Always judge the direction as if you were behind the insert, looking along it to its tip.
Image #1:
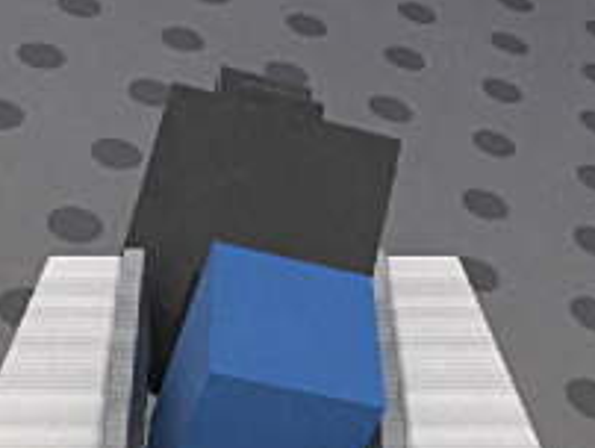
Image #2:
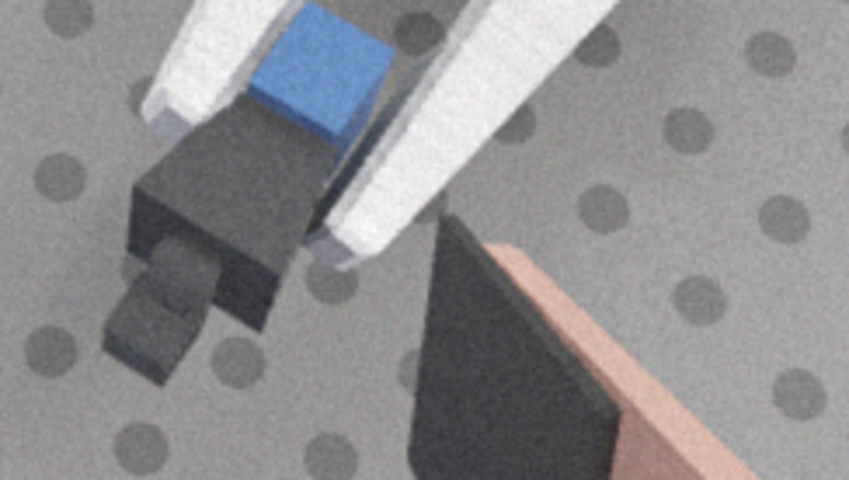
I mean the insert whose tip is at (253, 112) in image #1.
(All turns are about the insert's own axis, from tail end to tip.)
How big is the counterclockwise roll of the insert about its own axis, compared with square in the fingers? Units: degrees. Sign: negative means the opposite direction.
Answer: -17

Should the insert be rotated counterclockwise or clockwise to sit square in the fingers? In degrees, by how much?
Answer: counterclockwise, 17°
